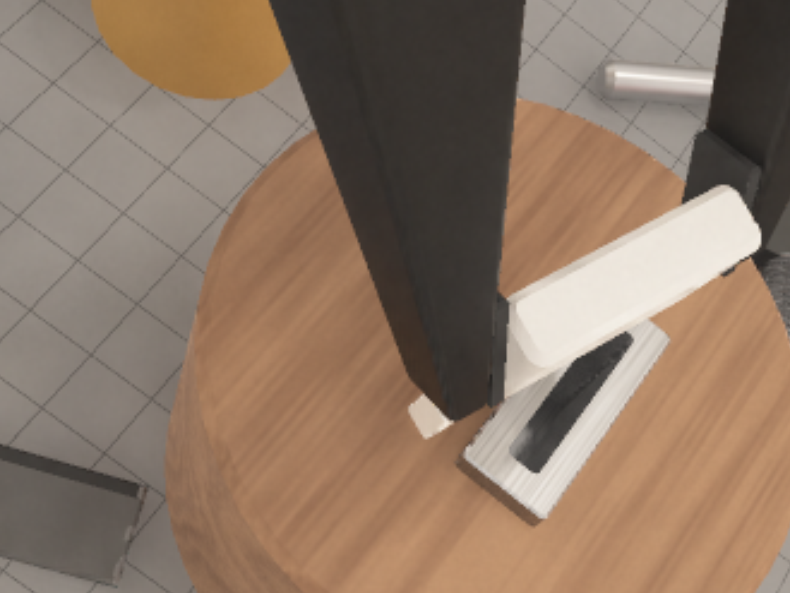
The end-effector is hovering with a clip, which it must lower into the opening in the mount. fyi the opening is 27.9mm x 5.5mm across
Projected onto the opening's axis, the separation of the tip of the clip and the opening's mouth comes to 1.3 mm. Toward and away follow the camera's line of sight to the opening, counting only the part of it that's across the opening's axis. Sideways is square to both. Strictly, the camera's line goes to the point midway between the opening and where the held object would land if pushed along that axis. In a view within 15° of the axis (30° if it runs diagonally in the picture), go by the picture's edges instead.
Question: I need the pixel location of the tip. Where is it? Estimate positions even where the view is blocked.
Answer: (489, 383)
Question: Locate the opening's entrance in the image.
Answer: (573, 393)
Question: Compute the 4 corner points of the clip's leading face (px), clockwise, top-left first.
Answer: (406, 408), (550, 329), (568, 359), (425, 440)
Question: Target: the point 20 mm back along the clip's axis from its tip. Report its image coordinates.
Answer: (544, 341)
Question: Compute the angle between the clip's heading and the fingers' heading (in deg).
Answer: 31
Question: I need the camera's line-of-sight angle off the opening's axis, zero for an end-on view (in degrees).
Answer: 32
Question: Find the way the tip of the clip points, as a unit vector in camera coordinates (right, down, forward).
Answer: [-0.30, 0.16, 0.94]
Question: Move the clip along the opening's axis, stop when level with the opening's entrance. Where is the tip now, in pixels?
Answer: (486, 386)
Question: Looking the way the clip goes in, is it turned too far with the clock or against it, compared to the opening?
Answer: With it
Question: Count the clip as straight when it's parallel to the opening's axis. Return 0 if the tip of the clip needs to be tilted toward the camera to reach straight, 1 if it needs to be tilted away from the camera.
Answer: 0
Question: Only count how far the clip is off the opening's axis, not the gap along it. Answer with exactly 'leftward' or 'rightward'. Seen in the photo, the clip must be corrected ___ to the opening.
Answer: rightward
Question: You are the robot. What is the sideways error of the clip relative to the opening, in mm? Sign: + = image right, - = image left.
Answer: -9.4 mm
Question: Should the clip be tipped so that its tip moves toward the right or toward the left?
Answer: Its tip should move toward the right.
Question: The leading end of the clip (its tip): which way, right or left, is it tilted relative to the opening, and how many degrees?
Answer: Left, 6°
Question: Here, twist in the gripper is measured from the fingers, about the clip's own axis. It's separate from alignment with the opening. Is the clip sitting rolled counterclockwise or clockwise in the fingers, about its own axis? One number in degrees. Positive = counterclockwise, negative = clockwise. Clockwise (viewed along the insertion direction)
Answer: 0
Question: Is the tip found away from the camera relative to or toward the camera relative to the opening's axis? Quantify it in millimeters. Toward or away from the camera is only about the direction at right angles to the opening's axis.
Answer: 8.9 mm toward
